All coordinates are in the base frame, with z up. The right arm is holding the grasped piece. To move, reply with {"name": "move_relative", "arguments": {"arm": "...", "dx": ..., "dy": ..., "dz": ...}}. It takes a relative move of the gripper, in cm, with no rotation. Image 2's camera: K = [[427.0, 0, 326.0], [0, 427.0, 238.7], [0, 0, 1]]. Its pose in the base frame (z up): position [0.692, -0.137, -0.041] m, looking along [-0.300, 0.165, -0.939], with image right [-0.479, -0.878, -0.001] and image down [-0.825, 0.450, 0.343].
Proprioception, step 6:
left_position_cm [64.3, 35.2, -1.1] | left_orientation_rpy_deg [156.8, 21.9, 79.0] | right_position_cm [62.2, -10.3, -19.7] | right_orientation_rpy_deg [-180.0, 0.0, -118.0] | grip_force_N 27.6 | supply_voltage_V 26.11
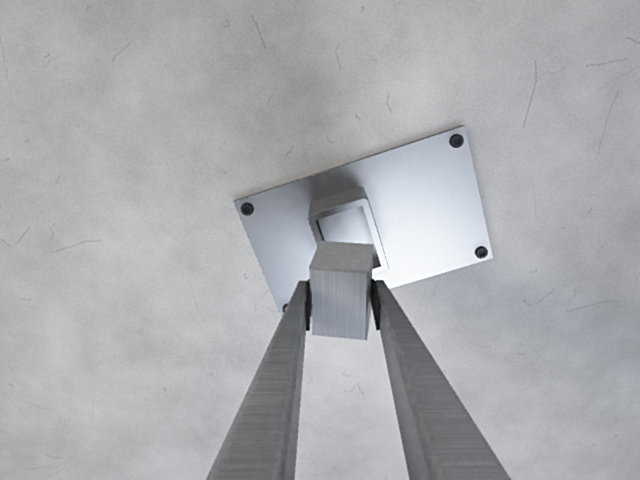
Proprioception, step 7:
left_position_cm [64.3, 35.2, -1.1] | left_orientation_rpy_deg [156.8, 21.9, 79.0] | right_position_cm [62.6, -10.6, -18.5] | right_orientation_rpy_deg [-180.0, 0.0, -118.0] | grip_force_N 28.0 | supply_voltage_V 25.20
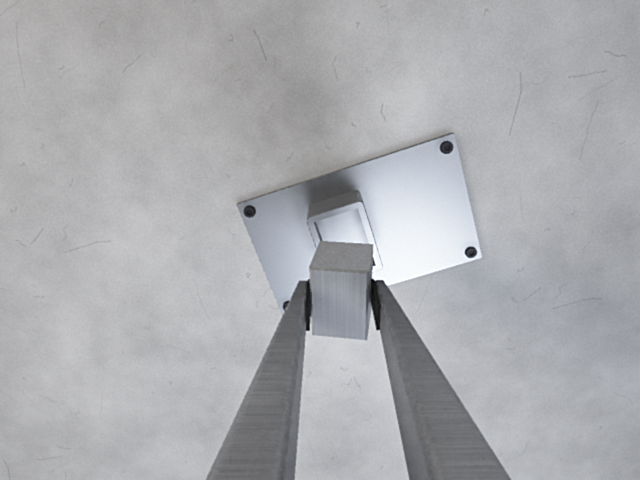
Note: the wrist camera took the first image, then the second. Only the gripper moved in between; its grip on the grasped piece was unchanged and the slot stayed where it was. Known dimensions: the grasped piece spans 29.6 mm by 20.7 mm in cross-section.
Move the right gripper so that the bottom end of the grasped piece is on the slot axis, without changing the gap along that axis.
{"name": "move_relative", "arguments": {"arm": "right", "dx": -0.2, "dy": 0.0, "dz": 0.0}}
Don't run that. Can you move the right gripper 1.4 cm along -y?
{"name": "move_relative", "arguments": {"arm": "right", "dx": 0.0, "dy": -1.4, "dz": 0.0}}
